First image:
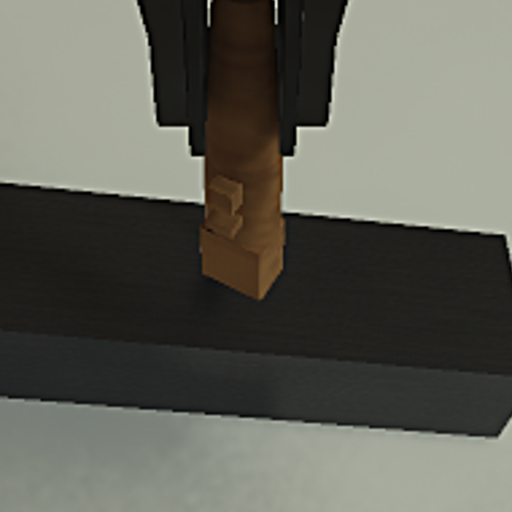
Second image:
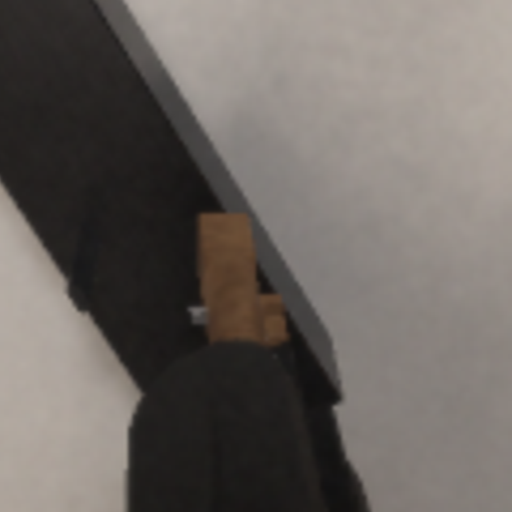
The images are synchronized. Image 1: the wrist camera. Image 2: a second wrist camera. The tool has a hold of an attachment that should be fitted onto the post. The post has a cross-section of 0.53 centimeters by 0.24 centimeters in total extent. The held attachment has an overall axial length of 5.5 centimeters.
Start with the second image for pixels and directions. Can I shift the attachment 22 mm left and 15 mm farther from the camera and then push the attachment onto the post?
Not yet. Swing the attachment's back end 5 degrees left and 8 degrees closer to the camera, pivoting on its leading end. Turn it 30 degrees counterclockwise, as seen from its back end. Then make that move, and guide it straight on.
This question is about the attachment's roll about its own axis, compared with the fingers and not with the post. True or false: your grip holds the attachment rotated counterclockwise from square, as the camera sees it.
False
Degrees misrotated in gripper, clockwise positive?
+30°
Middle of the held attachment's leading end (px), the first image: (242,270)
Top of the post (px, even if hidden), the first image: (241,160)
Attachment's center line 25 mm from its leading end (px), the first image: (242,159)
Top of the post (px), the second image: (77,298)
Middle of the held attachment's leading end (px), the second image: (222,240)
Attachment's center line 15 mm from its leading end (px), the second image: (232,302)
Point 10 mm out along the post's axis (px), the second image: (71,331)
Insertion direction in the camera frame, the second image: [0.09, -0.29, 0.95]
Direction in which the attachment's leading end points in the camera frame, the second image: [0.02, -0.43, 0.90]
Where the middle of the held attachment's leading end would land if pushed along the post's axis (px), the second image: (222,229)
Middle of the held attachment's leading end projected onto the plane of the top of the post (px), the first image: (238,285)
